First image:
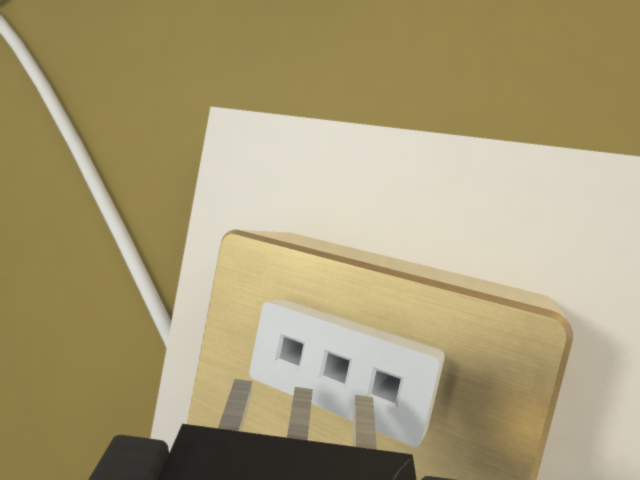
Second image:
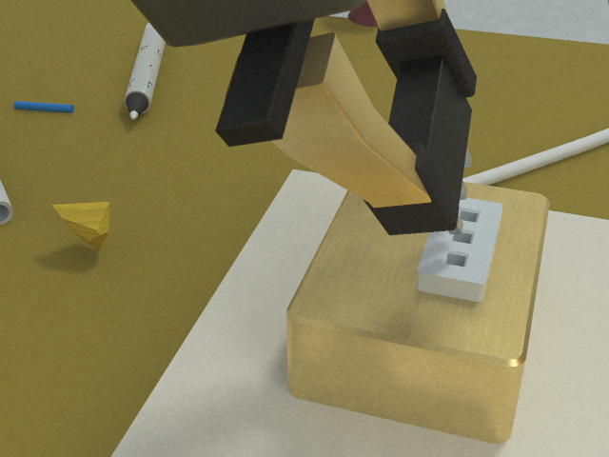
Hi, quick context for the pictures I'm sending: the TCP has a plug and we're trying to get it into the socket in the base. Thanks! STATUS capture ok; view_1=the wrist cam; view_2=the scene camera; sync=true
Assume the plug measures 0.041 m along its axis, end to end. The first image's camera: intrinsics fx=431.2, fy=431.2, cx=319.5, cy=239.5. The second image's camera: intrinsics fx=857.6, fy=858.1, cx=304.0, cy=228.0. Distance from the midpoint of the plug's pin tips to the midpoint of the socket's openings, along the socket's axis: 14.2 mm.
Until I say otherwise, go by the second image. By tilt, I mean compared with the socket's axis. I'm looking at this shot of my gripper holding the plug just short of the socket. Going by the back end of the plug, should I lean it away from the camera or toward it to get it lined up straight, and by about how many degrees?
Away from the camera, 24°
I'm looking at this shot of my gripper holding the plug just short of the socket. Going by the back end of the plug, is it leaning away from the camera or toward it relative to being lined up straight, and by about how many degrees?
Toward the camera, 24°
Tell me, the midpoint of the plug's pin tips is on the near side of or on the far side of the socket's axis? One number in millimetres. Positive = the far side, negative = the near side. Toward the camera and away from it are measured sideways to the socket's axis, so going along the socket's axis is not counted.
0.8
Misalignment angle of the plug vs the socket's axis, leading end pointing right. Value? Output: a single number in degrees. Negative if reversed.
22
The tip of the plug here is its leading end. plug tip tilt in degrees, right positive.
22
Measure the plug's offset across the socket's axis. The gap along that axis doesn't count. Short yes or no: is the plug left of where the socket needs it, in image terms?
Yes
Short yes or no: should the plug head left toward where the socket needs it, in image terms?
No
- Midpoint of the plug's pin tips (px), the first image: (302, 394)
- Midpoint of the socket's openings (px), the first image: (335, 368)
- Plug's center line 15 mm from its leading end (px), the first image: (294, 460)
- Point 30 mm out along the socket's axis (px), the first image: (265, 416)
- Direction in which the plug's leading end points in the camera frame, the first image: [0.06, -0.41, 0.91]
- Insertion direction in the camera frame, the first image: [0.42, 0.01, 0.91]
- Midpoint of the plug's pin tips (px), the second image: (461, 195)
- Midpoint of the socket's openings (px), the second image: (462, 235)
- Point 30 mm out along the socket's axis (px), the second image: (472, 150)
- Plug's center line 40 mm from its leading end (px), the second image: (413, 111)
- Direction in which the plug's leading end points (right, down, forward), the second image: [0.45, 0.53, 0.72]
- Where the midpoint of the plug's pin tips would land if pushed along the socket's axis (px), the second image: (456, 233)
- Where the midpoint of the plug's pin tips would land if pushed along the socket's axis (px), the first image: (330, 375)
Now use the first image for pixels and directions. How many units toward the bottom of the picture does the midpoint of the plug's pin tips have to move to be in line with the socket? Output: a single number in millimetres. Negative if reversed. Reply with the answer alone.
-1.6
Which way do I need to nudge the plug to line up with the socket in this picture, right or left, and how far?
Right, 1.0 mm
